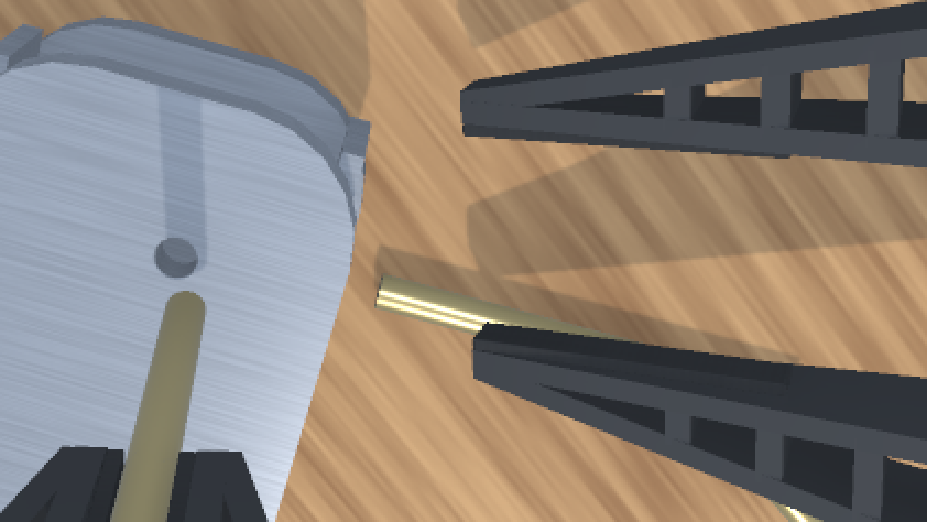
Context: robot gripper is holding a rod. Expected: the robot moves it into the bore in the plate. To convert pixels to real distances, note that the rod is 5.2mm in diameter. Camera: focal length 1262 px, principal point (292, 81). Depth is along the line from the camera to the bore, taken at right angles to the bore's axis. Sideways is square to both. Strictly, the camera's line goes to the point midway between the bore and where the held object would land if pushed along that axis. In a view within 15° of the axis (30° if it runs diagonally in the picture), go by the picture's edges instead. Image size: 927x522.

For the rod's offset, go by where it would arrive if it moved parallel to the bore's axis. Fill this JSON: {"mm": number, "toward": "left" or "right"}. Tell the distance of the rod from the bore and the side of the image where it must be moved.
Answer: {"mm": 3.9, "toward": "left"}

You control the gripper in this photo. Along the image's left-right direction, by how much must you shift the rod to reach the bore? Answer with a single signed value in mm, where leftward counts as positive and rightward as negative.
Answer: +3.9 mm

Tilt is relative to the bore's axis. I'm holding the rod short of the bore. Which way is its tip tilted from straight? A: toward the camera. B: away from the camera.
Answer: B

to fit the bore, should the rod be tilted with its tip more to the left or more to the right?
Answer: right

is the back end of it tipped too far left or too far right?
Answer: right

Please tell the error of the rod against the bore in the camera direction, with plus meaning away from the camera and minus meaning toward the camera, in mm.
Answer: +3.3 mm
